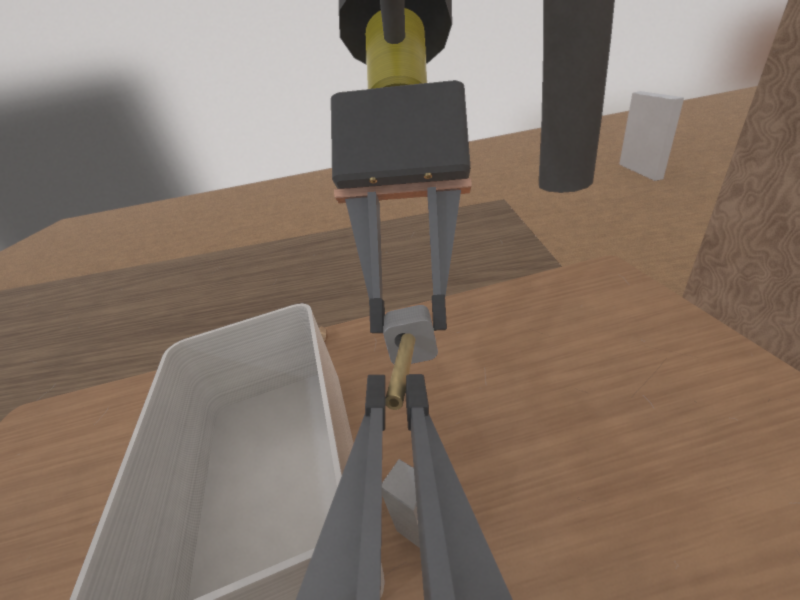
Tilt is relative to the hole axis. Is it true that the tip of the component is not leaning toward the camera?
Yes
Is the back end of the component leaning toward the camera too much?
Yes
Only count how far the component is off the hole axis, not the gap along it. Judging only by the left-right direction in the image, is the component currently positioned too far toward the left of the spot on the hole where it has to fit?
No
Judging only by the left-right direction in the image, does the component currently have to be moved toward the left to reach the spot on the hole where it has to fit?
Yes
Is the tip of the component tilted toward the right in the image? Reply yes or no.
yes
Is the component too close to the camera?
Yes.
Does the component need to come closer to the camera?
No.
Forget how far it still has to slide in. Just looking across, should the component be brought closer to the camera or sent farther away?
farther away
